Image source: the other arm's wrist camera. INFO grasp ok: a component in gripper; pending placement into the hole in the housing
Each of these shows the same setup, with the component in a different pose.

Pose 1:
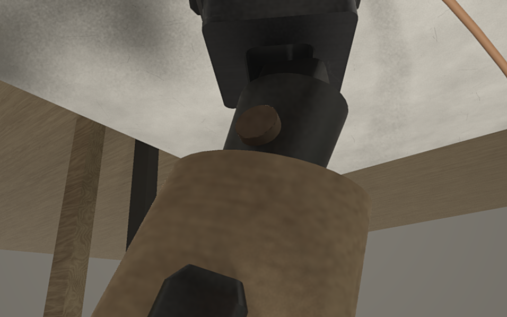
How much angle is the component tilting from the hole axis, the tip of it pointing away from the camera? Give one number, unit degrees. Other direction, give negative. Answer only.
12
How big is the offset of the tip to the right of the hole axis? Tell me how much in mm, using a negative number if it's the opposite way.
3.3
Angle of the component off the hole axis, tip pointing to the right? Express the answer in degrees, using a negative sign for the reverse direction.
18
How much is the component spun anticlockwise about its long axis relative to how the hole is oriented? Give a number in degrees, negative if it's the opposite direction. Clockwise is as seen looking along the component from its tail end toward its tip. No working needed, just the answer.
18
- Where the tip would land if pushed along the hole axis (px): (298, 67)
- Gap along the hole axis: 3.8 mm

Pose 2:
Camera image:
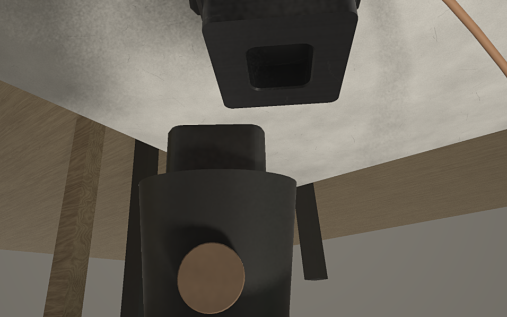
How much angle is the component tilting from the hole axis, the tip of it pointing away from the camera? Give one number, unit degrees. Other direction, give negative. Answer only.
-7
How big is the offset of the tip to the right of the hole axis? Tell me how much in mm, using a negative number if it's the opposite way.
-9.4
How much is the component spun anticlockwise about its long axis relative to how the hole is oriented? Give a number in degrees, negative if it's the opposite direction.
-6
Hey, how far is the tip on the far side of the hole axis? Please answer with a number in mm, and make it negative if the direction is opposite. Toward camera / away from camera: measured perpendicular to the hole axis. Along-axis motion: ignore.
-11.6
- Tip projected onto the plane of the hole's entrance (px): (222, 21)
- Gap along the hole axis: 20.6 mm

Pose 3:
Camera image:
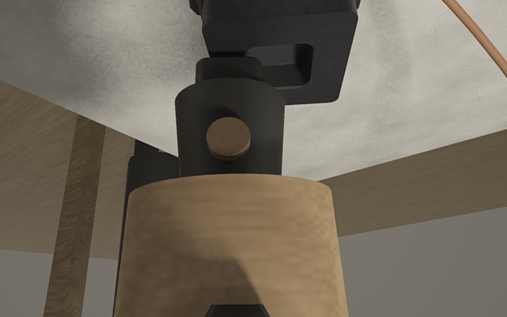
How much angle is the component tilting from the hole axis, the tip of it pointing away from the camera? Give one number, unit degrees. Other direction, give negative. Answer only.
0
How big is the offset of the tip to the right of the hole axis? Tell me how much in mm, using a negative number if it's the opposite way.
-9.1
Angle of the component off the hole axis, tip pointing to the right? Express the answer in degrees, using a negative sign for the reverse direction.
-1
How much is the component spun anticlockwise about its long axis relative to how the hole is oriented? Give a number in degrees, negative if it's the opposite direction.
-6
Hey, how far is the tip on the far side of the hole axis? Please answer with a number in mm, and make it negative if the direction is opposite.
-0.4
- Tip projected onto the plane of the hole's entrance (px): (230, 69)
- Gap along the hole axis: 1.9 mm

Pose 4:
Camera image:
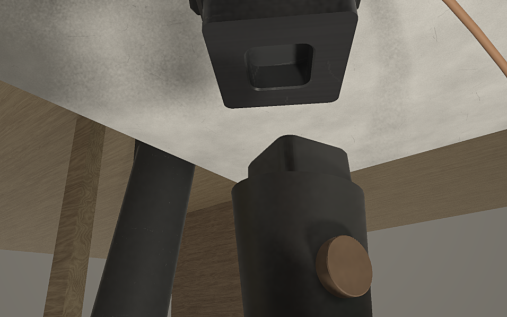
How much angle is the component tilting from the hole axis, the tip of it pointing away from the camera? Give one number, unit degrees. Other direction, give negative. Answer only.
4
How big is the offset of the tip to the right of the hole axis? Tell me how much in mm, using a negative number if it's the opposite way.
1.6
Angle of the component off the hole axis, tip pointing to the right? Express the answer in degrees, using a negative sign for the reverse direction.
0
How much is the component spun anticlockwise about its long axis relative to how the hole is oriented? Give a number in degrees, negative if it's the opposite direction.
-33
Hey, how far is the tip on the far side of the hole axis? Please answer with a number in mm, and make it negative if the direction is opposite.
-5.3
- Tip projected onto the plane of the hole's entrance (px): (287, 48)
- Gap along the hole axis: 20.6 mm

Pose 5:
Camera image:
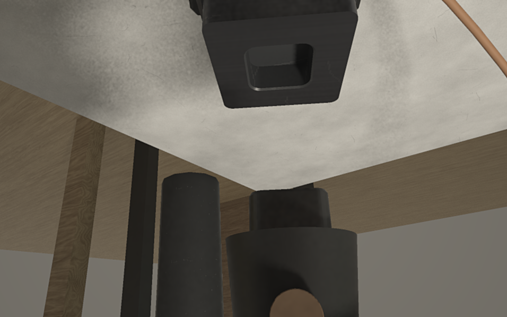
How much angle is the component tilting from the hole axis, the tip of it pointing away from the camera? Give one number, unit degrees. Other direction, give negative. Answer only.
0
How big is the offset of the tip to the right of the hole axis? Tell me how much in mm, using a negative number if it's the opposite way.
0.0
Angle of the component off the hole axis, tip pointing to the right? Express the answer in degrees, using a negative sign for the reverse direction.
0
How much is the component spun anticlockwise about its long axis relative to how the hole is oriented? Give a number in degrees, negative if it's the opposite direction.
0
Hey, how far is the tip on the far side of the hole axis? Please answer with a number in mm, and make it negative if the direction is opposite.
0.0
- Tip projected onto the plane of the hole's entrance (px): (279, 69)
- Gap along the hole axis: 25.1 mm

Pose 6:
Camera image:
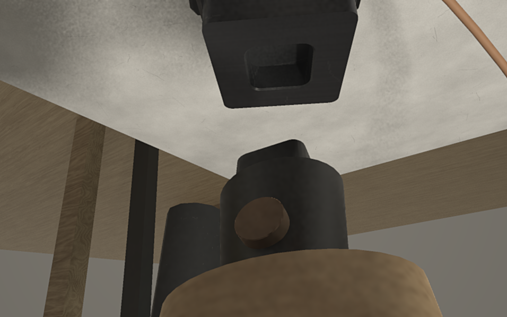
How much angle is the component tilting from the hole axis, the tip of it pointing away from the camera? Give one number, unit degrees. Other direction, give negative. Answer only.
26
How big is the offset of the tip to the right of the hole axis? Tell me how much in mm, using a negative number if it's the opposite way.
-1.1
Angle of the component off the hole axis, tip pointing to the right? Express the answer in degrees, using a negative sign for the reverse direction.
0
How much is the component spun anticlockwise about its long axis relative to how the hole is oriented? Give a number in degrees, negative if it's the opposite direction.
19
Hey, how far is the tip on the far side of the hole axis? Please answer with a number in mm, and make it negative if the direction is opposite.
1.5
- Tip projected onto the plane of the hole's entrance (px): (274, 74)
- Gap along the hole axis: 19.5 mm

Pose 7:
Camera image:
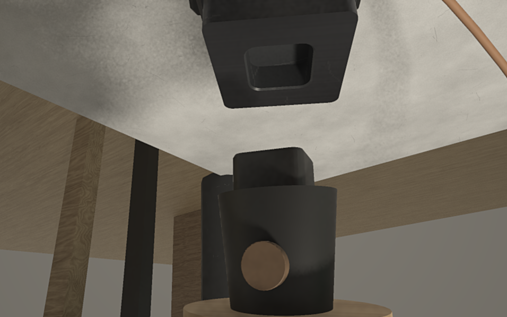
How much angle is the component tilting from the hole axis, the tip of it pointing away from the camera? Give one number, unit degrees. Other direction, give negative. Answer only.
-10
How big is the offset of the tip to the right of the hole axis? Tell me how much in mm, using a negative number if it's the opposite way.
-1.8
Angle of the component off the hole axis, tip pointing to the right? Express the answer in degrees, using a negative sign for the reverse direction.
0
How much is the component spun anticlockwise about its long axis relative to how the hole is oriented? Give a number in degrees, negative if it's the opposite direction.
15
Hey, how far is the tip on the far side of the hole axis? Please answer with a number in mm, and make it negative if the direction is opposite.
0.0
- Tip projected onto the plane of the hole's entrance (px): (270, 70)
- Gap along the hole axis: 17.8 mm

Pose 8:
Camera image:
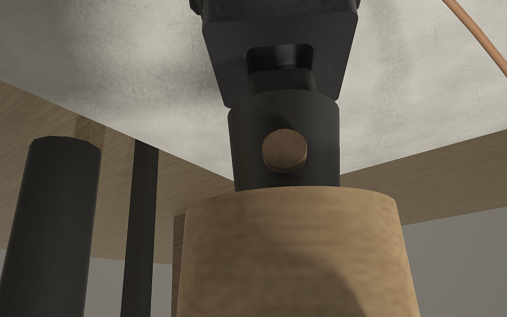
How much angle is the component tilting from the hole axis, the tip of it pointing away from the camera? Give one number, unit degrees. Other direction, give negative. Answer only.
3
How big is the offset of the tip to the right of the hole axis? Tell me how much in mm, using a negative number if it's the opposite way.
0.0
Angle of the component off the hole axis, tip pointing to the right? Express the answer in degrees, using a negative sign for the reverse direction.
0
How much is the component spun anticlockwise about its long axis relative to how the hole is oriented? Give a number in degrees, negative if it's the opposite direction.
1
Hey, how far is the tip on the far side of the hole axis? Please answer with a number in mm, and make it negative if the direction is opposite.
0.2
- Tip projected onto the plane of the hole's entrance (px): (279, 70)
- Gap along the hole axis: 4.6 mm
